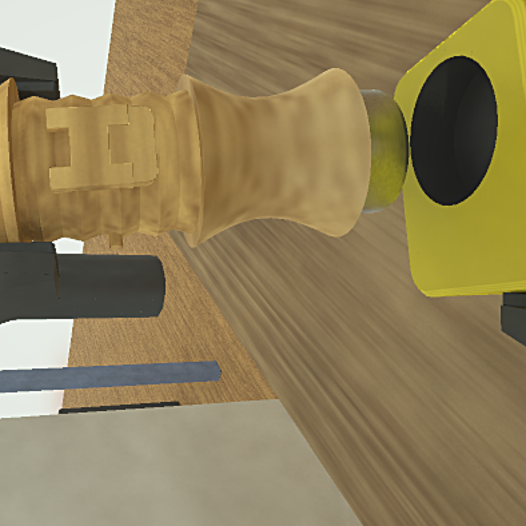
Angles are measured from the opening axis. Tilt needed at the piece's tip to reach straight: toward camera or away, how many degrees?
Toward, 2°

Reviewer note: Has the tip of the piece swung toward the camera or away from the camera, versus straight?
The tip has swung 2° away from the camera.

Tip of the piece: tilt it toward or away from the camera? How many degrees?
Toward, 2°

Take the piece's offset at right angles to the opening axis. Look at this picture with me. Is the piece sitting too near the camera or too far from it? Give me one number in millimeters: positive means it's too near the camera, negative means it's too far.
-7 mm

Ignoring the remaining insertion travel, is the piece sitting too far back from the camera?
Yes.

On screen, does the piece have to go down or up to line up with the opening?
Up

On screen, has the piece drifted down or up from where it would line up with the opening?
Down

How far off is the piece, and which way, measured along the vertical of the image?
3 mm toward the bottom

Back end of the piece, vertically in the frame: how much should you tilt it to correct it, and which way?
2°, up

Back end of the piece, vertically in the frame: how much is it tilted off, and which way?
2°, down

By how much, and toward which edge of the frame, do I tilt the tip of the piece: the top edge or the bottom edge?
2° toward the bottom edge
